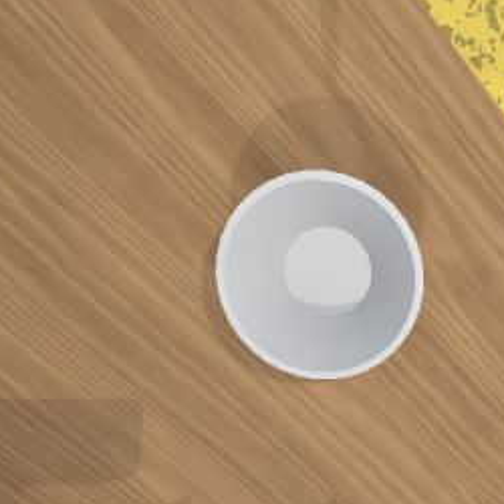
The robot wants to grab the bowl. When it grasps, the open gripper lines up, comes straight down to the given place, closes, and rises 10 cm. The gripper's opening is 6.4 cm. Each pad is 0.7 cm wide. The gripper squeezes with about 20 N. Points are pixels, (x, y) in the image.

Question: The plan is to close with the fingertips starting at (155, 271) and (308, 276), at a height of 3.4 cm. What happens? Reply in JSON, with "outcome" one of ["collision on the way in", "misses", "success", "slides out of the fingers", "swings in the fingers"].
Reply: {"outcome": "misses"}
